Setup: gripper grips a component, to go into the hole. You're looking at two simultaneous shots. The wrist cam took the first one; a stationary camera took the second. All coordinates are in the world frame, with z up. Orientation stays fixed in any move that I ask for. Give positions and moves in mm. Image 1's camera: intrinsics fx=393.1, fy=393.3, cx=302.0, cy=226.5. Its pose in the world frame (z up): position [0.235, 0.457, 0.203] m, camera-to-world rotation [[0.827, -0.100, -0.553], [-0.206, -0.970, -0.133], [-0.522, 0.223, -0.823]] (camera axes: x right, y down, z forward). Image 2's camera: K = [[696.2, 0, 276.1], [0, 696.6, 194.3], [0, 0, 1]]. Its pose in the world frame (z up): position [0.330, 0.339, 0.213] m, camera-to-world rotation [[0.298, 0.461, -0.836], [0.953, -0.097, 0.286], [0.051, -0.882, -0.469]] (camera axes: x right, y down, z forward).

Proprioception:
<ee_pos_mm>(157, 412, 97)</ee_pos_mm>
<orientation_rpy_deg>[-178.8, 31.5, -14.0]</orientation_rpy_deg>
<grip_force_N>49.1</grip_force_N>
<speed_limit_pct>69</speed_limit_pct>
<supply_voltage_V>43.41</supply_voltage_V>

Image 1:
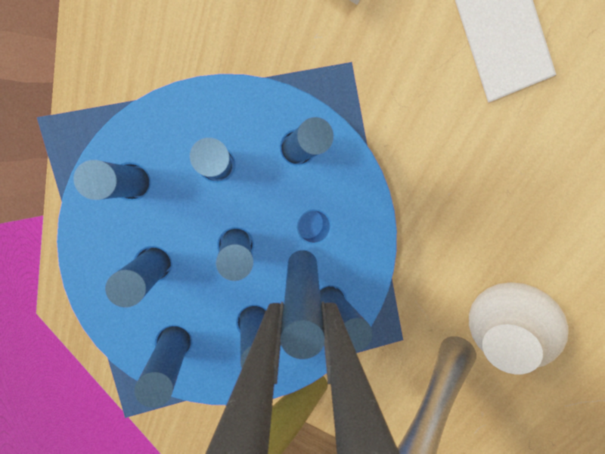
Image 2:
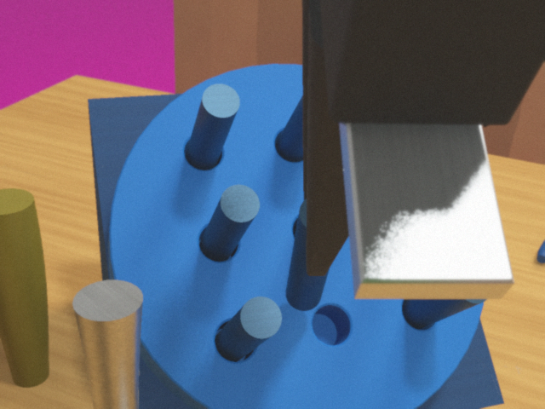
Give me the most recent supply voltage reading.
43.41 V
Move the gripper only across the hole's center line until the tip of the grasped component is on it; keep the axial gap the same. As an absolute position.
(165, 425, 90)
